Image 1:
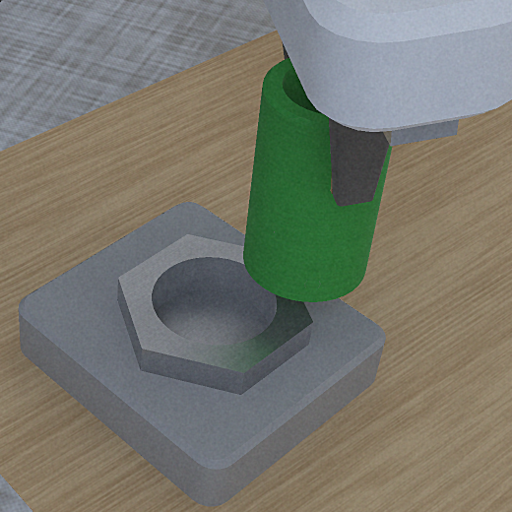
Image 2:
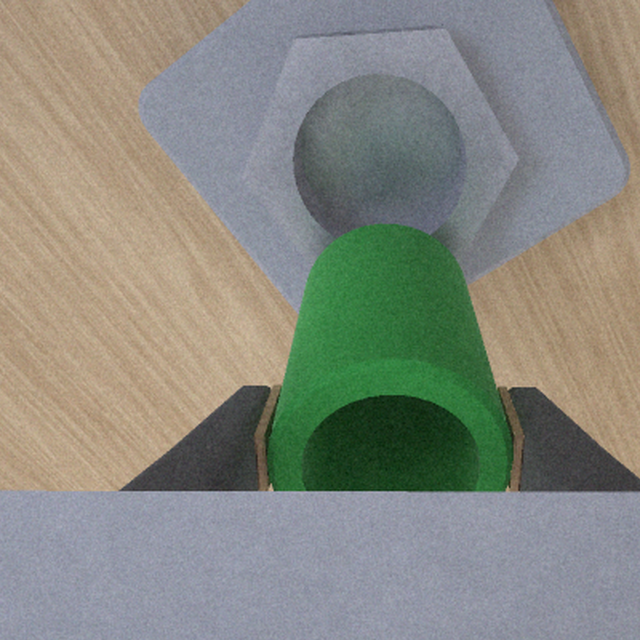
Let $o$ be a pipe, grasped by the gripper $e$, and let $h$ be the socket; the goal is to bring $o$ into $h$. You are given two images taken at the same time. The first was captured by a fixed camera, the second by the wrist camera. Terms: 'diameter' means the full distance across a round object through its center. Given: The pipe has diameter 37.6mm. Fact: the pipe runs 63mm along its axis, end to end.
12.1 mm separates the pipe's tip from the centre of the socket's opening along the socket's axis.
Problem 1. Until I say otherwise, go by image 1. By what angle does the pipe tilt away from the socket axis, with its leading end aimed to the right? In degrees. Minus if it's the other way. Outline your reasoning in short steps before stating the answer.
Leading end at (304, 259)
50 mm back along its center line: (326, 125)
If it were straight, that would be at (328, 127)
The difference has a component of 2.5 px to the left
At about 3.65 px/mm, that's 2.5 / 3.65 = 0.7 mm
Its tail end leans asin(0.7 / 50) = 1° that way, so its leading end points to the right
=> 1

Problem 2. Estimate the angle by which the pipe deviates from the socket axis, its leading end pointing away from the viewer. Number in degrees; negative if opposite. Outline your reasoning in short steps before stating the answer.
Leading end at (304, 259)
50 mm back along its center line: (326, 125)
If it were straight, that would be at (328, 127)
The difference has a component of 1.6 px away from the viewer
At about 2.12 px/mm, that's 1.6 / 2.12 = 0.8 mm
Its tail end leans asin(0.8 / 50) = 1° that way, so its leading end points toward the viewer
=> -1

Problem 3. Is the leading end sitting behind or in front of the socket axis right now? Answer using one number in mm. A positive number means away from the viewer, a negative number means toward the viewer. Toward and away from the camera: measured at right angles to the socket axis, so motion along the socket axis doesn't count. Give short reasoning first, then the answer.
Image 1: leading end at (304, 259), socket at (214, 299)
Image 2: leading end at (386, 303), socket at (380, 167)
Let g be the gap along the axis, d the offset away from image 1's camera, and s the offset to the right in image 1
s ≈ 25.6 mm
In image 1 it looks 15.2 mm out along the axis: 0.72 g + 0.7 d - 0.03 s = 15.2
In image 2 it looks 3.4 mm across the axis (right is positive): 0.96 d - 0.27 s = 3.4
Solving: g = 11.7 mm, d = 10.7 mm
=> 10.7
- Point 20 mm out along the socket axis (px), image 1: (219, 251)
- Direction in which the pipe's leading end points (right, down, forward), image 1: [-0.01, 0.73, 0.68]
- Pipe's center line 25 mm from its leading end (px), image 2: (388, 354)
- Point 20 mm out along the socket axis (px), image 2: (378, 192)
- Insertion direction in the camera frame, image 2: [-0.02, -0.51, 0.86]
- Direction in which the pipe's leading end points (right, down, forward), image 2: [-0.04, -0.51, 0.86]
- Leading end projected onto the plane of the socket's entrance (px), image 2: (386, 283)
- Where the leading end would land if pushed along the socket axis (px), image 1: (299, 288)

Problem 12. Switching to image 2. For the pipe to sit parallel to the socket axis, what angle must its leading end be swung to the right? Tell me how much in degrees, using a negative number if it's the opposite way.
1
